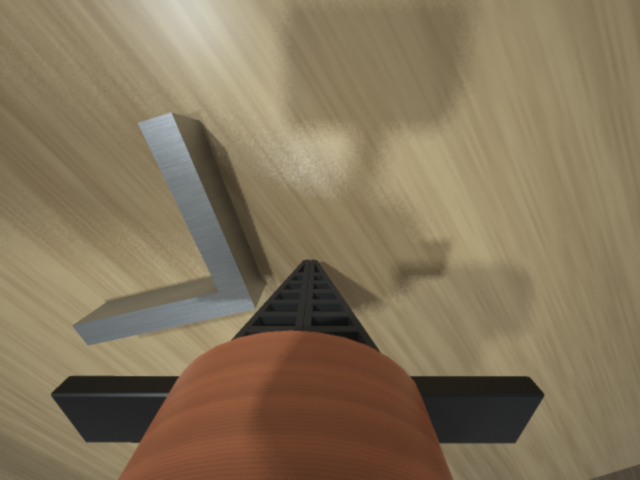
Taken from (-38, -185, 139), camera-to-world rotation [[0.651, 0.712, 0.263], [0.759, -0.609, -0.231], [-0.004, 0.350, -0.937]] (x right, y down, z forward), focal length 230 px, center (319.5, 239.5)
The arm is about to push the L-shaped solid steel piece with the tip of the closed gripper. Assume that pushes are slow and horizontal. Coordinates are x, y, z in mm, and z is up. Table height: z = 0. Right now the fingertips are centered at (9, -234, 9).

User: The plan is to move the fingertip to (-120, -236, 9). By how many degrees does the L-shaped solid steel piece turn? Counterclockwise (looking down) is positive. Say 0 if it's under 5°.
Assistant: 17

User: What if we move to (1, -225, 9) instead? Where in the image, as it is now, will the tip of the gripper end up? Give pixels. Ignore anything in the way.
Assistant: (313, 250)
